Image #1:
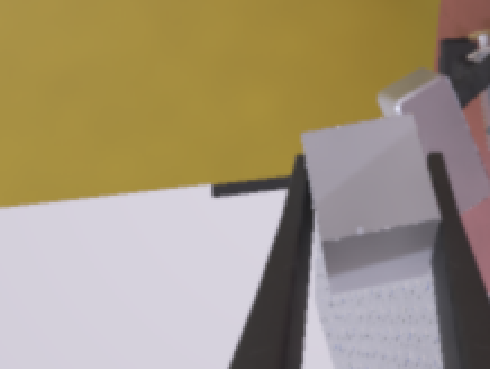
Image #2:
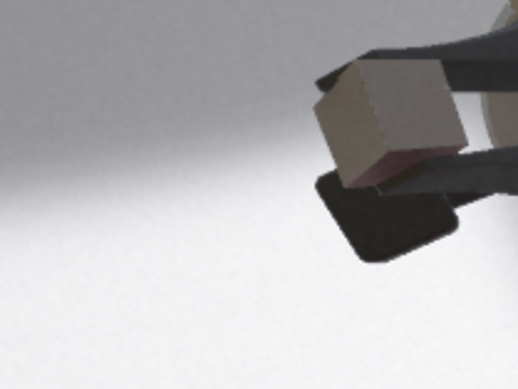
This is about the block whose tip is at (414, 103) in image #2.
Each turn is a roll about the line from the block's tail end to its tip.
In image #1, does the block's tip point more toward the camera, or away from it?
Away

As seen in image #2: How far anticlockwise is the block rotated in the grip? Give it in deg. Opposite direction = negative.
-11

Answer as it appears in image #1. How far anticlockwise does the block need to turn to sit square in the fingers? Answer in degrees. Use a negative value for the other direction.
-11
